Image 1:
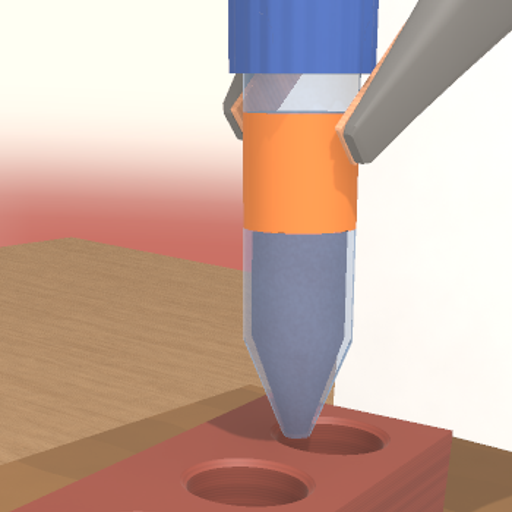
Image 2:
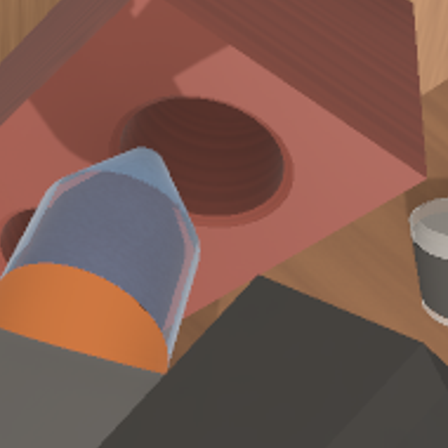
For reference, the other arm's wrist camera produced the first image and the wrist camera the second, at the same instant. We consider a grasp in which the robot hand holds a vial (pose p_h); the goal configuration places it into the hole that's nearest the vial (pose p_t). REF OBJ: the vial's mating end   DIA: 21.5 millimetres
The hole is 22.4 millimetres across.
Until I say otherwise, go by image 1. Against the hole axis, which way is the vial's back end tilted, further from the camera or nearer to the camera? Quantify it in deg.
further, 2°
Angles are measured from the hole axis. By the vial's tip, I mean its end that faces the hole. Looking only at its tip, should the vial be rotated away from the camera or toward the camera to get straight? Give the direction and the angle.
Away from the camera, 2°
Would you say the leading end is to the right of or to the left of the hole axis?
left
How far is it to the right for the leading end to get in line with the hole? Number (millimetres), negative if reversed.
7
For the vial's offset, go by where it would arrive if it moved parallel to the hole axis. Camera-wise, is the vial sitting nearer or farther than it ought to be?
nearer
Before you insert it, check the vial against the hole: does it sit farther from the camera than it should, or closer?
Closer
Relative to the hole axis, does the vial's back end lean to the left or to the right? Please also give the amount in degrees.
left, 3°
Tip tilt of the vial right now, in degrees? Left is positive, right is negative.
-3°
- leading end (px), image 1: (296,434)
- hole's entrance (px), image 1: (330,434)
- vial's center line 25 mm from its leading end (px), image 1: (298,311)
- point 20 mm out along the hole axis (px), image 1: (337,338)
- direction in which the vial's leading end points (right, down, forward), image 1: [0.00, 0.93, 0.38]
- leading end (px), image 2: (145,161)
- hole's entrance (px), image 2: (196,162)
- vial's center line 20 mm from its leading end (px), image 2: (114,236)
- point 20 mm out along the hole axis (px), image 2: (178,246)
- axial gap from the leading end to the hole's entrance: 0 mm
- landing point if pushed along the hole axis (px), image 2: (145,160)
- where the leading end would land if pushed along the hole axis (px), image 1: (296,436)
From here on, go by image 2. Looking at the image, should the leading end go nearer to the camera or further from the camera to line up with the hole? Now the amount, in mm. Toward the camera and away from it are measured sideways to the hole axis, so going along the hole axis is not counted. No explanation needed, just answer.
nearer, 2 mm
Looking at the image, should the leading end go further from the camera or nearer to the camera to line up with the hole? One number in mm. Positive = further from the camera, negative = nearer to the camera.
-2
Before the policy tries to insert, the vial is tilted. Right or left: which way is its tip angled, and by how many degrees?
Right, 3 degrees
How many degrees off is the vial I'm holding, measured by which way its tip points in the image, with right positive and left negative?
3°
